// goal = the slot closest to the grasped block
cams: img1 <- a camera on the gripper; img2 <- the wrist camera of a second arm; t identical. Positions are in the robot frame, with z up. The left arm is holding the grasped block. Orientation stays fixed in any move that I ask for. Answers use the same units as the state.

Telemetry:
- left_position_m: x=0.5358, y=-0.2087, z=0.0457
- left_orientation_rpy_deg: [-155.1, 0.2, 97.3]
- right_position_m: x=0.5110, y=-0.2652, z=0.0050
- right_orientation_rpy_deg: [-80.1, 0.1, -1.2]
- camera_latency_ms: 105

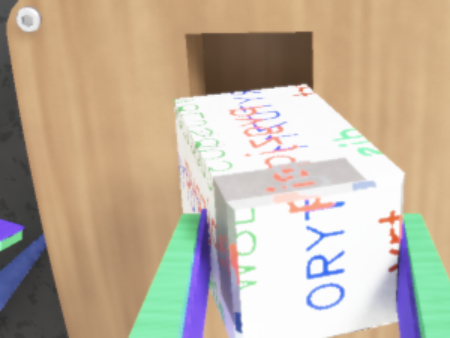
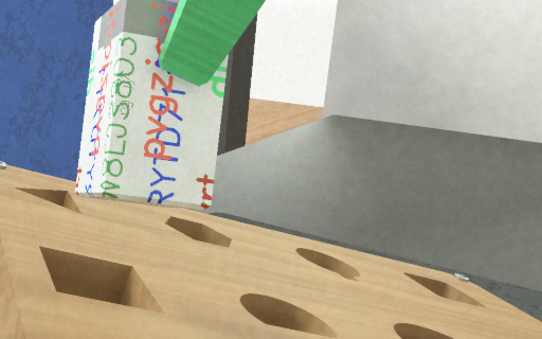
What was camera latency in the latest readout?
105 ms
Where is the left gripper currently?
x=0.5358, y=-0.2087, z=0.0457
